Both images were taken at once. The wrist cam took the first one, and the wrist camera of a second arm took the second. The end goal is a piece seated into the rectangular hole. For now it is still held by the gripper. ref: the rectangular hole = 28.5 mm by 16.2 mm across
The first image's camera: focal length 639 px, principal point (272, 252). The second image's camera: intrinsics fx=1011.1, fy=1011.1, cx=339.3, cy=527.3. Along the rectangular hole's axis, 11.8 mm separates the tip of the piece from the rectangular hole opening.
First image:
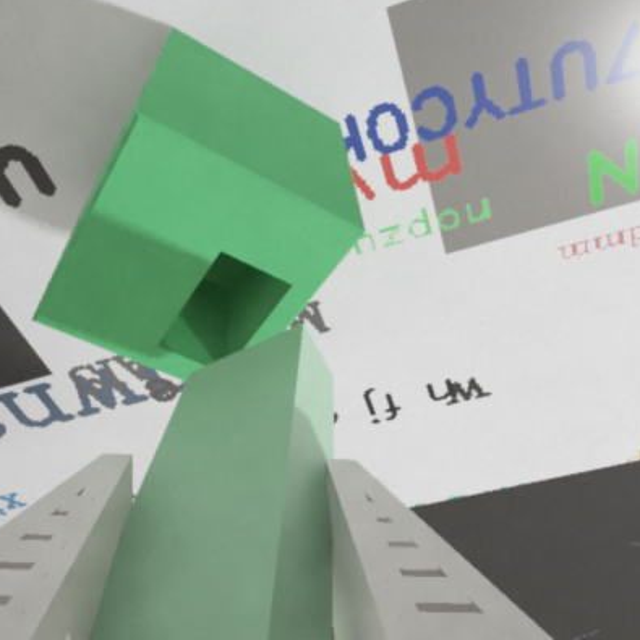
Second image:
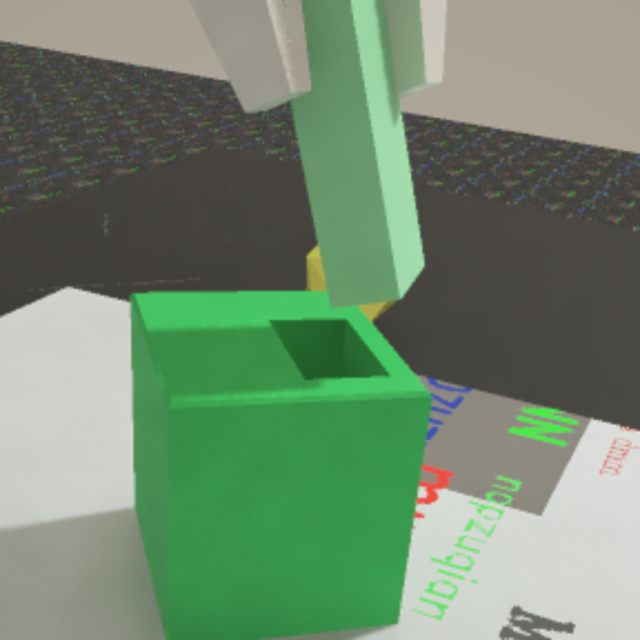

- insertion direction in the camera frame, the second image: [-0.09, 0.84, 0.53]
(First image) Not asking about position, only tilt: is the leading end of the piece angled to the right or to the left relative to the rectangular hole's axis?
right
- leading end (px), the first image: (261, 374)
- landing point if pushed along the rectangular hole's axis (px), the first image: (261, 333)
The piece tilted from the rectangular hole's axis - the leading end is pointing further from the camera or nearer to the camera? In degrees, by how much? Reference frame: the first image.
15.9 deg further
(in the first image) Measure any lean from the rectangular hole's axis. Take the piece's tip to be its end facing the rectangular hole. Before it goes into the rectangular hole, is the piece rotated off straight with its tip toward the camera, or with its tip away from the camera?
It's rotated with its tip away from the camera.
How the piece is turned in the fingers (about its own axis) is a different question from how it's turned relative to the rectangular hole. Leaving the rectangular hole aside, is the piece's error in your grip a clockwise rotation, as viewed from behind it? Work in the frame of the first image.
No
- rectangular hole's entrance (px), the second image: (326, 346)
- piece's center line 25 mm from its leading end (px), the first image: (243, 453)
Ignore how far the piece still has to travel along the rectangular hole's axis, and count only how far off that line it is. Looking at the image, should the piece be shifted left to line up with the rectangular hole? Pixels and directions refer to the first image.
Yes
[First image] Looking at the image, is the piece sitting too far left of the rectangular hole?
No
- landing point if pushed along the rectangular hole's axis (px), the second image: (373, 345)
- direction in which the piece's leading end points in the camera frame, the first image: [0.09, -0.31, 0.95]
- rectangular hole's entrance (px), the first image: (222, 316)
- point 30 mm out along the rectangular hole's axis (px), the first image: (212, 433)
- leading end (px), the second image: (379, 286)
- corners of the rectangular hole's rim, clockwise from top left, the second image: (268, 320), (346, 318), (391, 376), (304, 379)
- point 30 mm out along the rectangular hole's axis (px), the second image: (341, 185)
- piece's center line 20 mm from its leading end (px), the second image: (360, 175)
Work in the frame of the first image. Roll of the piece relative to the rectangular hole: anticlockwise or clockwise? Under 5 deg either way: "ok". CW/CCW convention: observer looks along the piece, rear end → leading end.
clockwise
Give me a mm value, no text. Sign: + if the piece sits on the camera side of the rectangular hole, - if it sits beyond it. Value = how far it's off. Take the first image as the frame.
-4.3
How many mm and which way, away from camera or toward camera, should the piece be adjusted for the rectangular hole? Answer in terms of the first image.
4.3 mm toward the camera.
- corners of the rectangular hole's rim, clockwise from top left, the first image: (220, 250), (293, 285), (224, 373), (156, 345)
